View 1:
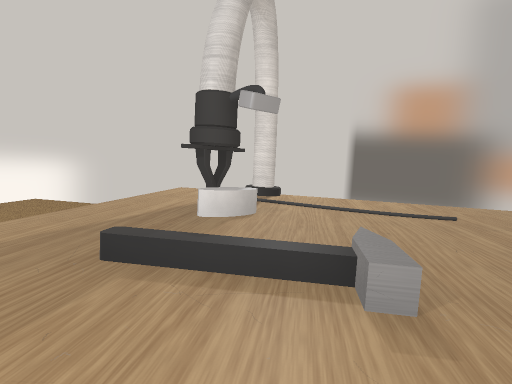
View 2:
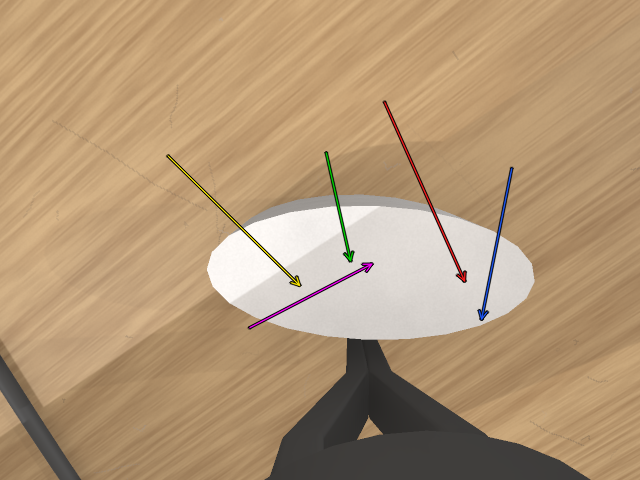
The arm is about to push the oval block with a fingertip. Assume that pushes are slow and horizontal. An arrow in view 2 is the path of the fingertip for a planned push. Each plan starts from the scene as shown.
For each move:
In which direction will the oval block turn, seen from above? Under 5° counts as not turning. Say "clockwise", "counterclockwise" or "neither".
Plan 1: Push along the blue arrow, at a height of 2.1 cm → clockwise
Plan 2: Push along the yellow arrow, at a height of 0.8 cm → counterclockwise
